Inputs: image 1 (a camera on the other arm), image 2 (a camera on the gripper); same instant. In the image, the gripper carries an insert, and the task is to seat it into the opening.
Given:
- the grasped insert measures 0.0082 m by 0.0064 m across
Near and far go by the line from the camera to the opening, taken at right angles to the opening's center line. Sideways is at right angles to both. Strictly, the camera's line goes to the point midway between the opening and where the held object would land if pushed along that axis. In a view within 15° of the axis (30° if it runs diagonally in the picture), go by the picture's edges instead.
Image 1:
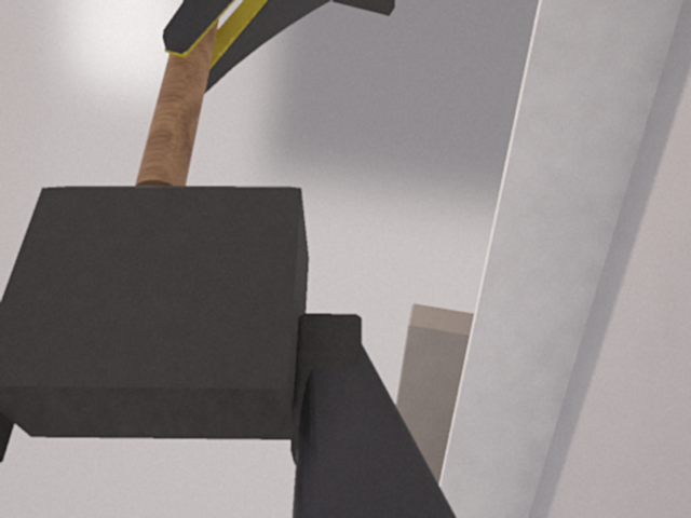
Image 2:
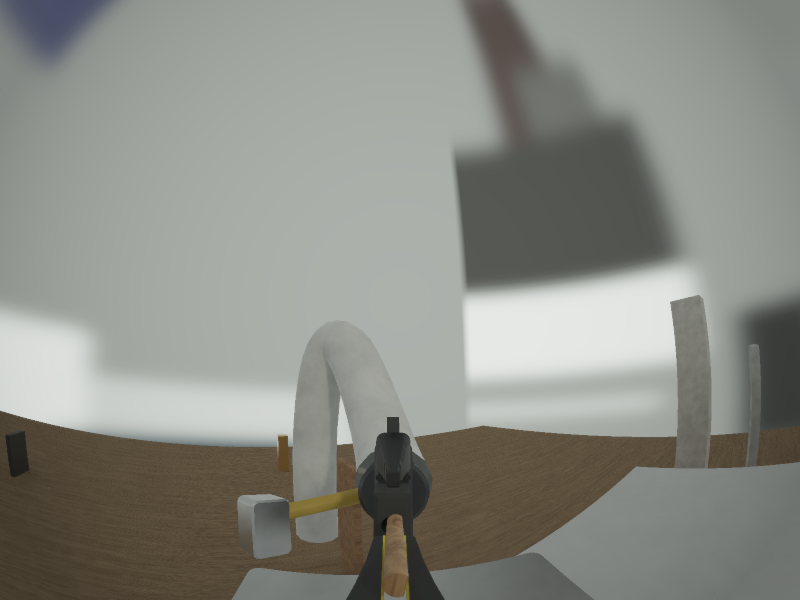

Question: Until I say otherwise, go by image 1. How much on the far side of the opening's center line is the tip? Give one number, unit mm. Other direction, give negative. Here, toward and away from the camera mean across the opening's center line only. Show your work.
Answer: Image 1: tip at x=158, y=195, opening at x=170, y=210
Image 2: tip at x=395, y=522, opening at x=391, y=525
Let g be the gap along the axis, d the offset away from image 1's camera, and s the offset to the right in image 1
s ≈ -2.4 mm
In image 1 it looks 2.0 mm out along the axis: 0.8 g - 0.6 d - 0.01 s = 2.0
In image 2 it looks 2.2 mm across the axis (right is positive): 0.92 d + 0.39 s = 2.2
Solving: g = 5.0 mm, d = 3.4 mm
So: 3.4
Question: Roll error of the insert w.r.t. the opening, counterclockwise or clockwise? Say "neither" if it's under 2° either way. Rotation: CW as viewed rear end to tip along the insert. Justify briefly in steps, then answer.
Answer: Across its tip, its midline runs from x=136, y=198 to x=181, y=192
Matched to the opening, that would run from x=134, y=195 to x=182, y=195
So it's rolled about 11° clockwise
So: Clockwise
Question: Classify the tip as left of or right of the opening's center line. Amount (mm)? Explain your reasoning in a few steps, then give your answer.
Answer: Tip at x=158, y=195, opening at x=170, y=210
Gap along the axis ≈ 5.0 mm
Pushed straight in, it lands at x=152, y=219
Its miss has a component of 15.3 px left
Scale that way ≈ 6.39 px/mm
Offset = 15.3 / 6.39 = 2.4 mm
So: 2.4 mm left
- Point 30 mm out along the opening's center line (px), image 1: x=197, y=85
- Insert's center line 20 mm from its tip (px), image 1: x=177, y=113
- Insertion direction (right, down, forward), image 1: [-0.02, 0.82, -0.57]
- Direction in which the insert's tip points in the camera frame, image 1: [-0.02, 0.82, -0.57]
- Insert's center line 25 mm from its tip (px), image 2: x=396, y=537
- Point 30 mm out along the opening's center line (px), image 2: x=390, y=545
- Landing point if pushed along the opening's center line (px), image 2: x=395, y=519
